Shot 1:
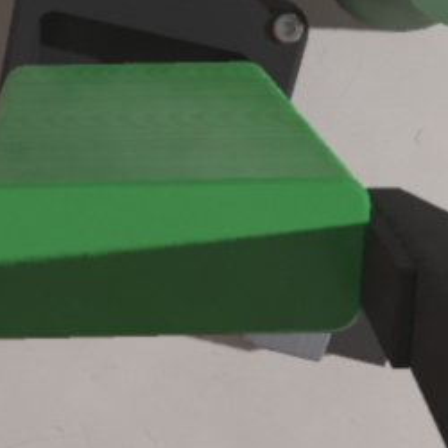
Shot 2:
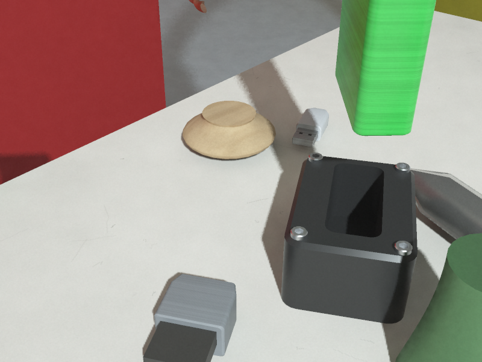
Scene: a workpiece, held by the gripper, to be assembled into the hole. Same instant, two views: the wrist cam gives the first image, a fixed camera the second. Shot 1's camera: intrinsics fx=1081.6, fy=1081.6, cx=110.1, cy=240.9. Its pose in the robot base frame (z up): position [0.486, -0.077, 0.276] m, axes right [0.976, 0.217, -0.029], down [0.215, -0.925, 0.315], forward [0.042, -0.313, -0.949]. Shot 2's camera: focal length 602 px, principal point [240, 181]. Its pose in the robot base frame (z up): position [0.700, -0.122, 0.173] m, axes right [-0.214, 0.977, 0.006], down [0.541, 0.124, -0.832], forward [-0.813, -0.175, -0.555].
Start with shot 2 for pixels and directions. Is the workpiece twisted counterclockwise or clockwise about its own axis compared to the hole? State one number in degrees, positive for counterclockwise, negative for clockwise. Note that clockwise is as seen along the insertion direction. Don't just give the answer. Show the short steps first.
Across its tip, its midline runs from [344, 101] to [395, 101]
Matched to the hole, that would run from [344, 98] to [395, 104]
So it's rolled about 13° counterclockwise
Final answer: +13
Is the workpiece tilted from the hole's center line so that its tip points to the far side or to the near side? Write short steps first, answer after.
If it were straight, the workpiece would be seen about 65° from end-on
It's seen about 62° from end-on
Its rear end leans 65 - 62 = 3° to the near side, so its tip points to the far side
Final answer: far side
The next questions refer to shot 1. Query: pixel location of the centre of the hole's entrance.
[138, 78]
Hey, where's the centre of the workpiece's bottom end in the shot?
[135, 115]
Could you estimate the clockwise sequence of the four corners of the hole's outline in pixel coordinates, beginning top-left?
[39, 6], [258, 56], [234, 147], [21, 99]
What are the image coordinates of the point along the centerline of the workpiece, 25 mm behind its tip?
[141, 148]
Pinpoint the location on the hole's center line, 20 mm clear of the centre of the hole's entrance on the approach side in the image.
[138, 95]
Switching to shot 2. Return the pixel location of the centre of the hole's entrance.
[356, 197]
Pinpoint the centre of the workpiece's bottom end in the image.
[370, 101]
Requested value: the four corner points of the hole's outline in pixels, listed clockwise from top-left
[335, 162], [384, 167], [381, 238], [323, 230]
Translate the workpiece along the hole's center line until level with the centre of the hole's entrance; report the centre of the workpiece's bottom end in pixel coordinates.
[356, 196]
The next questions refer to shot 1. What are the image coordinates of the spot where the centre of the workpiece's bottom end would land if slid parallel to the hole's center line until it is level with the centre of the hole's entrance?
[137, 77]
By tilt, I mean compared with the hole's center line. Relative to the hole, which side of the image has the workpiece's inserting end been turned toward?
Left
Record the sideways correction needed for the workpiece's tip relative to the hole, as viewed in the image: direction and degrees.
Right, 3°
